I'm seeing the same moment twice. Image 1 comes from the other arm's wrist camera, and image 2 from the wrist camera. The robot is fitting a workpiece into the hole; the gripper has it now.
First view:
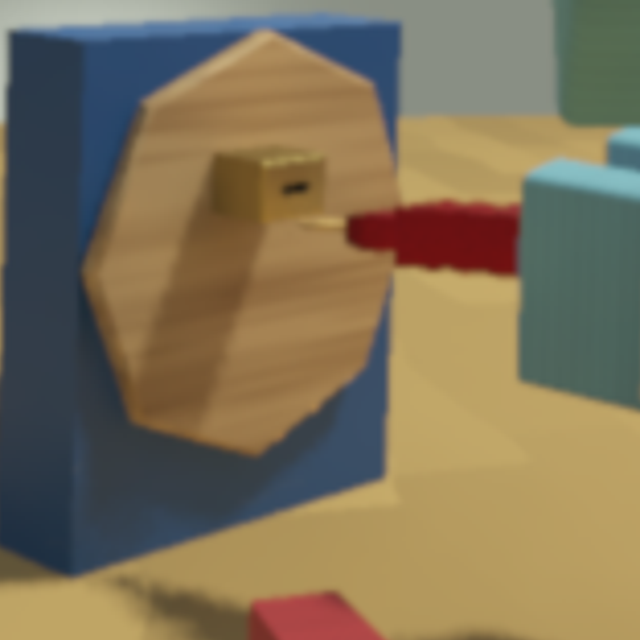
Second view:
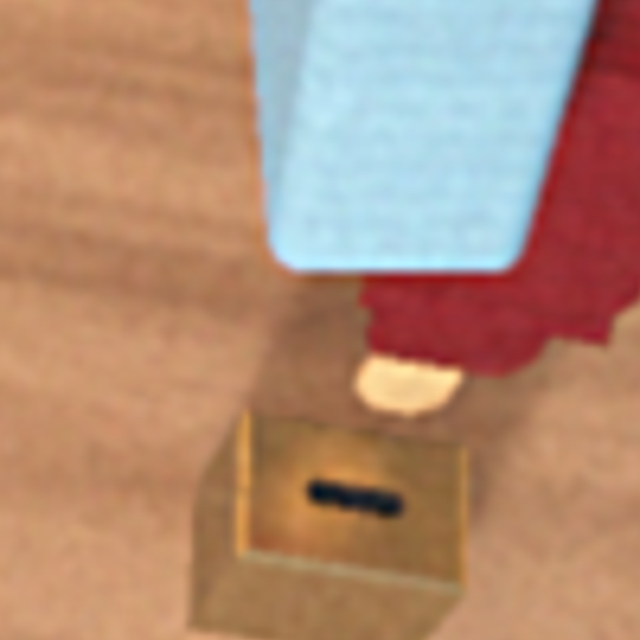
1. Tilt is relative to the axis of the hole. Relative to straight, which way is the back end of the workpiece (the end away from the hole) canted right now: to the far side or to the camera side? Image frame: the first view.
Far side
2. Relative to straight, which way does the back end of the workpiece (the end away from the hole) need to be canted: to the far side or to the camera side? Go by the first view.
Camera side
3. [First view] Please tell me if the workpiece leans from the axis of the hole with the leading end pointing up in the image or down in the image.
down
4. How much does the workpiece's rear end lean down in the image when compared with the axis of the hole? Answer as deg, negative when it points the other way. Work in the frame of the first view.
-6
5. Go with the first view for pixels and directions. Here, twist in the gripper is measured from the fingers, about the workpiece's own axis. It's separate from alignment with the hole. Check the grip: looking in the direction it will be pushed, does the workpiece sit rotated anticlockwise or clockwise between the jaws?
It sits rotated clockwise between the jaws.
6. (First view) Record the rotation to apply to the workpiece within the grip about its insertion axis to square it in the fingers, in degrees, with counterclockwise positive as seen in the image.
+8°
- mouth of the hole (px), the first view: [295, 188]
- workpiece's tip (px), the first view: [304, 223]
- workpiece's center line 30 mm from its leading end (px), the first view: [474, 237]
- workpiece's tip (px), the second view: [391, 404]
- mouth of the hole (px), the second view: [355, 498]
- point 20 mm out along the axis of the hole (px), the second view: [472, 335]
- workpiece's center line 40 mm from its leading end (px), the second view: [596, 77]
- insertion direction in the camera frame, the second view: [-0.17, 0.52, 0.83]
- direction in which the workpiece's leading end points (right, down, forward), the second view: [-0.09, 0.46, 0.88]
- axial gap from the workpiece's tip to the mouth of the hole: 3.1 mm
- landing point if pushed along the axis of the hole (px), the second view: [375, 428]
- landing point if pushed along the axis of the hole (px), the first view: [289, 219]
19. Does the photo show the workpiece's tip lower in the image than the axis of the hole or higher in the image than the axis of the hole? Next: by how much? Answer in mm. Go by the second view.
higher, 4.2 mm
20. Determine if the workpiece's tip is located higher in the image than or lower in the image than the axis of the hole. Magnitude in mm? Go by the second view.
higher, 4.2 mm
